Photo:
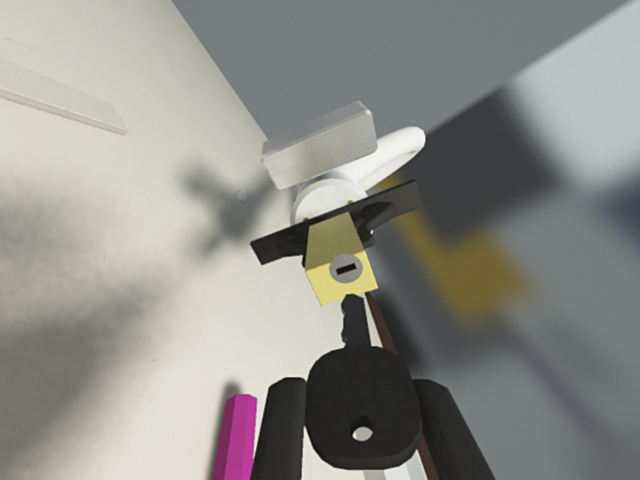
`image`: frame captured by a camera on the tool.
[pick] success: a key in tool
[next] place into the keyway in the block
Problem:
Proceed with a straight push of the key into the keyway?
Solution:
Not yet. Tilt the key's tail end 4 degrees to the right, pivoting on its tip. Twist it 10 degrees anticlockwise, as seen from its tail end. Shift the key 3.6 mm away from the viewer. Then guide it straight in.
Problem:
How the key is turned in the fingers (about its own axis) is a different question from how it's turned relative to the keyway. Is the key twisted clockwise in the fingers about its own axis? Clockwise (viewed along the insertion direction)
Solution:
No
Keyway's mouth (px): [345, 269]
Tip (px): [350, 297]
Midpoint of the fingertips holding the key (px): [357, 384]
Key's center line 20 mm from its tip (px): [354, 348]
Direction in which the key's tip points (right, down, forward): [0.07, -0.42, 0.91]
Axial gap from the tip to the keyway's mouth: 24.4 mm
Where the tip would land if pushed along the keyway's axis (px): [343, 261]
